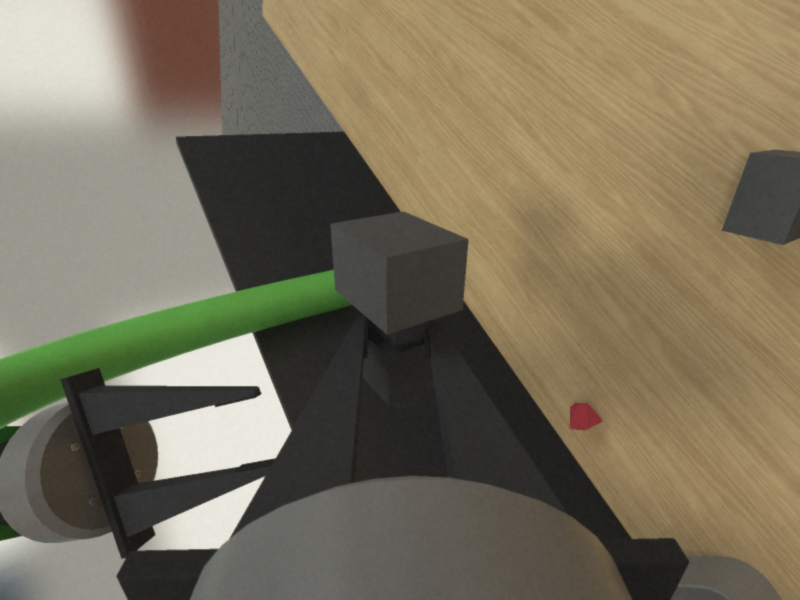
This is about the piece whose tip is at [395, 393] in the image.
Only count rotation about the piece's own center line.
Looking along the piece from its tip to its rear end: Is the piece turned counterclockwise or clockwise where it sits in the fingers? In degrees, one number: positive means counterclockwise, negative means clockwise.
-31
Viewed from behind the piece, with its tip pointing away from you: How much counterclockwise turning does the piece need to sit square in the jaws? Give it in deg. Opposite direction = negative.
-31
